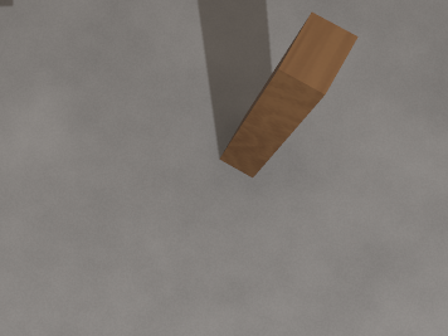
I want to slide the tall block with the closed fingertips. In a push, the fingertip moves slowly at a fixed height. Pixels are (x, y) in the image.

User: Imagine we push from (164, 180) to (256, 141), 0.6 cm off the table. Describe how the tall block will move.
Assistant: It slides along with almost no turn.
